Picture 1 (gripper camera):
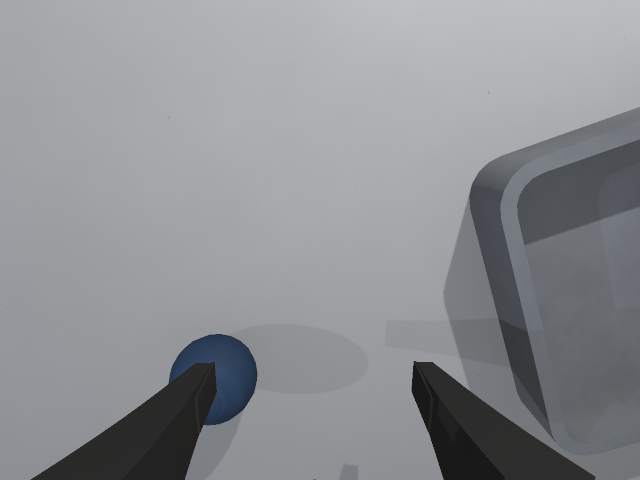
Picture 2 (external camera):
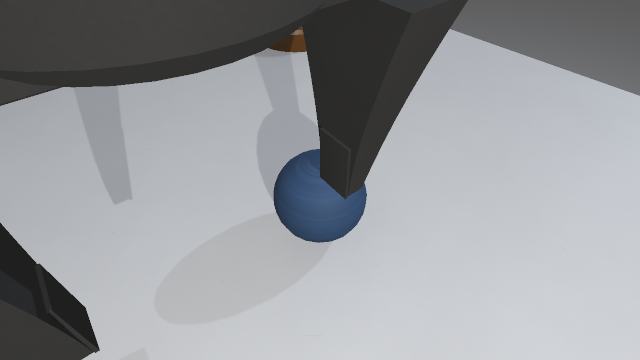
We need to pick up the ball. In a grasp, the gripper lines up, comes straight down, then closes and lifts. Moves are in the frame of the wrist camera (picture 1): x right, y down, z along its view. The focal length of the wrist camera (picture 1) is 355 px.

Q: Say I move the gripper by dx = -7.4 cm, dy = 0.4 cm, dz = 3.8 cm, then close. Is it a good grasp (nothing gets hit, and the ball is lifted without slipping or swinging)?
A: Yes

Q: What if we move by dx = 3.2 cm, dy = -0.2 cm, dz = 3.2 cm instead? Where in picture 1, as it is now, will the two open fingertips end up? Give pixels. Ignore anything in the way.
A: [290, 351] and [453, 350]

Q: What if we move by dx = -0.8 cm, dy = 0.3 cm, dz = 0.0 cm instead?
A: [198, 383] and [395, 382]

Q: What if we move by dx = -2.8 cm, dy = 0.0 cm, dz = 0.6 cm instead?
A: [162, 371] and [352, 371]

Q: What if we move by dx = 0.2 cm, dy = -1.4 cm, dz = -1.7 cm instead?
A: [208, 359] and [427, 358]

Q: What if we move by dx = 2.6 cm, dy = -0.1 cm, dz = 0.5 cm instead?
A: [273, 369] and [463, 369]

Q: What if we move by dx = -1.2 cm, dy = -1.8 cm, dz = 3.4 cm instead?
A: [212, 321] and [375, 321]

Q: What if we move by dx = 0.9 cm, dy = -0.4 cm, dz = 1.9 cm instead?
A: [244, 355] and [420, 354]
